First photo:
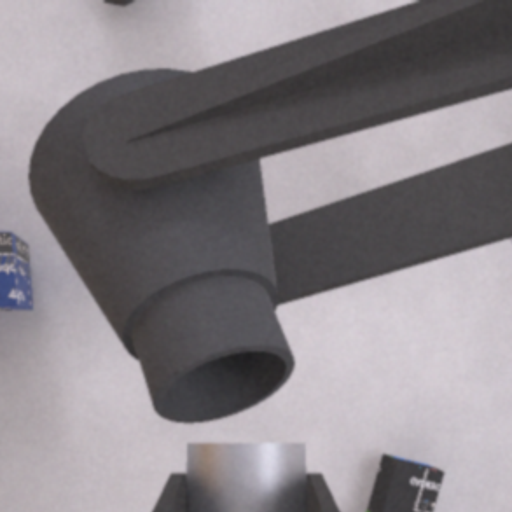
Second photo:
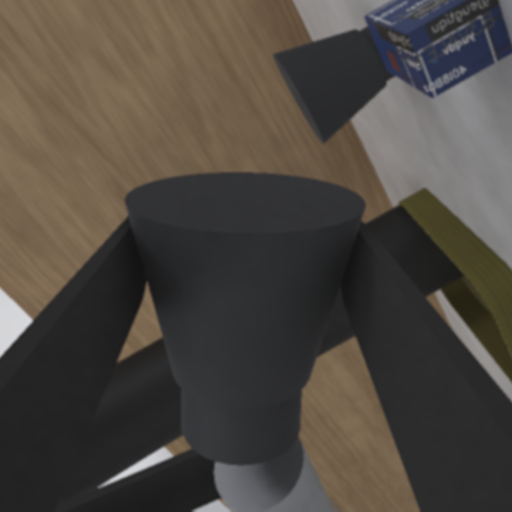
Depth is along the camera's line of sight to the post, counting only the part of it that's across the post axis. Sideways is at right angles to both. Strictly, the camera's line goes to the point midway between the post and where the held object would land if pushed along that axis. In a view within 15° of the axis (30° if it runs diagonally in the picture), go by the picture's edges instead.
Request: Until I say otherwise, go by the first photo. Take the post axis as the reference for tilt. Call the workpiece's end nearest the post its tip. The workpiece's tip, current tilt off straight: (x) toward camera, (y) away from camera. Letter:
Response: x

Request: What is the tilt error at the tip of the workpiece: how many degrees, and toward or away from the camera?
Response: 21° toward the camera

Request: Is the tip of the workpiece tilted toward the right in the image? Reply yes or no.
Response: yes

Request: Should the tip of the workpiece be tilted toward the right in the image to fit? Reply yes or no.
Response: no

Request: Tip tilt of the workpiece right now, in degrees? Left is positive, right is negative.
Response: -18°

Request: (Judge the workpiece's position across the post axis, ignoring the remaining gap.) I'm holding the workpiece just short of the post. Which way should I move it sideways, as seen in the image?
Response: Right.

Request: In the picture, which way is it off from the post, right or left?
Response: left

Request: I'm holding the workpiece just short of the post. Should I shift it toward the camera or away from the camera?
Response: I should shift it away from the camera.

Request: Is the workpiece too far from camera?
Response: No
